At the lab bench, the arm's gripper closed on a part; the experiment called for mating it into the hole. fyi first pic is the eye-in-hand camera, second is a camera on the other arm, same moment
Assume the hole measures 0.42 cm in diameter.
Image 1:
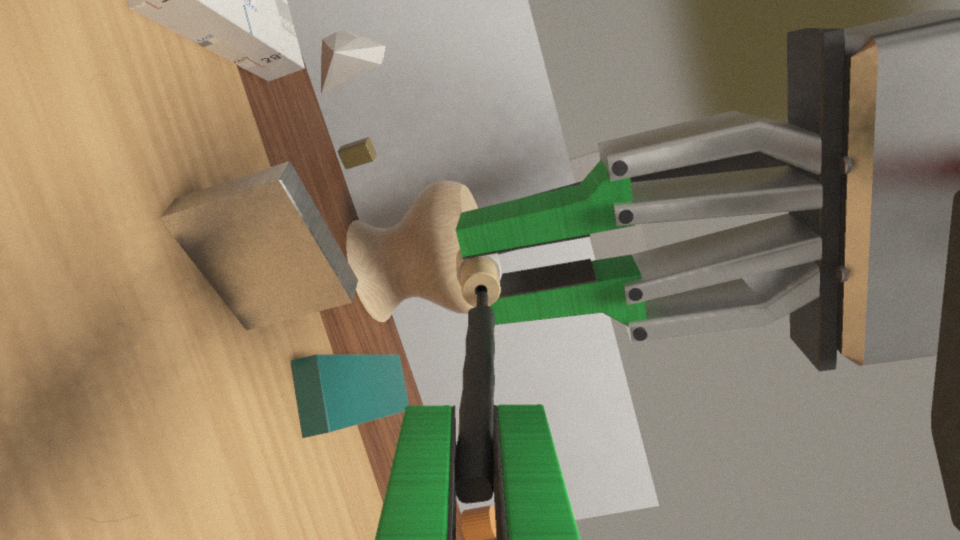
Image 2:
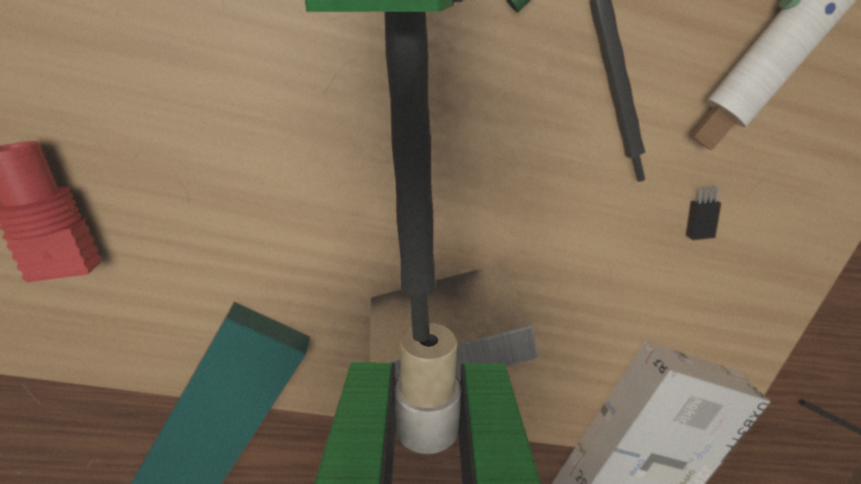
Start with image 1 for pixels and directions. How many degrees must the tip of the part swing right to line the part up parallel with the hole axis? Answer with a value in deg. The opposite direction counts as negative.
-5
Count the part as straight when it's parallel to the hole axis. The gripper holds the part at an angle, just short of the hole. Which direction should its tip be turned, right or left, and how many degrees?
Left, 5 degrees
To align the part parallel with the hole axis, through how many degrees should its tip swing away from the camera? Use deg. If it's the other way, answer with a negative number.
+3
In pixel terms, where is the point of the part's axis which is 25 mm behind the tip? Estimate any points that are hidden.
(480, 339)
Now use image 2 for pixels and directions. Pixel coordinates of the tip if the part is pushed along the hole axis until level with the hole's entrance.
(421, 340)
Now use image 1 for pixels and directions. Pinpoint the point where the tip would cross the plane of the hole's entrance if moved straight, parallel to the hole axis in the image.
(482, 295)
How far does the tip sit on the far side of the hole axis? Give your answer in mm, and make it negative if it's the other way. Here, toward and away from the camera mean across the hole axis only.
+1.6
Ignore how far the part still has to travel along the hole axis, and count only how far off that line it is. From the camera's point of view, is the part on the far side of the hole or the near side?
The far side
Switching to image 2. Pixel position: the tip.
(421, 337)
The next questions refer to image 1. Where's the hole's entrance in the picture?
(481, 290)
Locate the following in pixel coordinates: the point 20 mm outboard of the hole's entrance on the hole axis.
(484, 319)
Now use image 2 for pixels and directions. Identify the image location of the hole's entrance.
(428, 340)
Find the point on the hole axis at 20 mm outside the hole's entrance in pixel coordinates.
(429, 261)
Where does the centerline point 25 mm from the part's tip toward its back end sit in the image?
(415, 229)
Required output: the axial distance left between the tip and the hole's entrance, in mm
0.9
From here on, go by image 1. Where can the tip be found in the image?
(482, 296)
